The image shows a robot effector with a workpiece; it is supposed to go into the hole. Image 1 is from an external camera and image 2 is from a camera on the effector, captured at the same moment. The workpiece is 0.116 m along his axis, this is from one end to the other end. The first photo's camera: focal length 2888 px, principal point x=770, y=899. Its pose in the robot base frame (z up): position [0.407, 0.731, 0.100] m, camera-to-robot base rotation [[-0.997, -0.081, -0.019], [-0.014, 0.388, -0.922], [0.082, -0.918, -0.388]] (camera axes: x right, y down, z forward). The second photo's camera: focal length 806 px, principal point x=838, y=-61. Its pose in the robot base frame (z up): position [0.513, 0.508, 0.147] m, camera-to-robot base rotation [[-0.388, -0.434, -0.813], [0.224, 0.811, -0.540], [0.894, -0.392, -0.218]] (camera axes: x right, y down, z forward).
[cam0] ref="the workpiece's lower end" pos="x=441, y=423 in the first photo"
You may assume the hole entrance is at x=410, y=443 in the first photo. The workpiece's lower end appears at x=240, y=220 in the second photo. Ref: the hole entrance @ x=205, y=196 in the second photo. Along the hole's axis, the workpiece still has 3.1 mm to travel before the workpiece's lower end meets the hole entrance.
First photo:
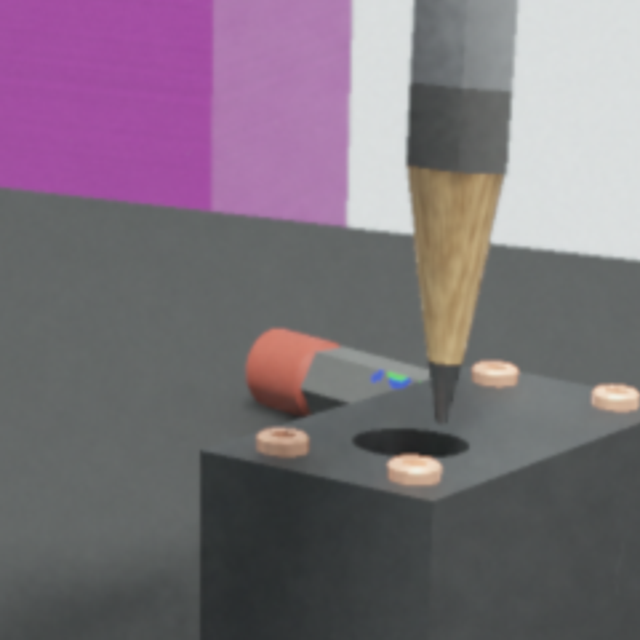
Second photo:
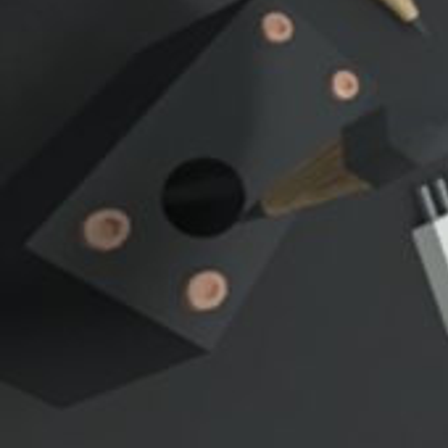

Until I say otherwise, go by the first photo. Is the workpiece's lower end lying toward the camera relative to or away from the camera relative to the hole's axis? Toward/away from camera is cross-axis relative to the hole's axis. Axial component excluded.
toward
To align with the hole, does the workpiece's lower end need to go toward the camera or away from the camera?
away
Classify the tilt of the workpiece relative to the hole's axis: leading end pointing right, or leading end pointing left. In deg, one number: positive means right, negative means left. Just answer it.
-1.1
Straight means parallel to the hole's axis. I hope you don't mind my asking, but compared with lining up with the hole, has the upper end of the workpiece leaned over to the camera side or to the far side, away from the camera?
Far side
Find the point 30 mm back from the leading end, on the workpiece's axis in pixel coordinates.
x=459, y=98
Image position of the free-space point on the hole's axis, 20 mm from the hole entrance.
x=418, y=235
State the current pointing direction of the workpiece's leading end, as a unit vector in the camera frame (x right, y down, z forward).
[-0.09, 0.95, 0.31]
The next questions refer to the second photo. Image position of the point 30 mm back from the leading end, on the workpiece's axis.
x=408, y=131
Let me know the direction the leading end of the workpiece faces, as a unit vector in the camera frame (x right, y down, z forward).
[-0.88, 0.45, 0.17]
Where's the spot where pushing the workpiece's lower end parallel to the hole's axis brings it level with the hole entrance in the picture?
x=224, y=227
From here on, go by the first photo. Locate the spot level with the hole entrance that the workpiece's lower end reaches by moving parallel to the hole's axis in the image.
x=440, y=455
